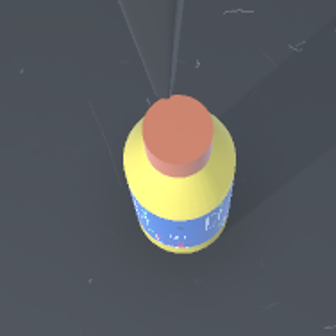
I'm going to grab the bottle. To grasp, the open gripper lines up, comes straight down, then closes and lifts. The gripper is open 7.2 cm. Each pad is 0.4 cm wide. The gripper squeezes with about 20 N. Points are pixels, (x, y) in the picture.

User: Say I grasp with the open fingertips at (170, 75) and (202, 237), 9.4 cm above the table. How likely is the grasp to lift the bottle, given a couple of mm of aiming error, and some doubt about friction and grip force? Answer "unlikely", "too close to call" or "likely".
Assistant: too close to call
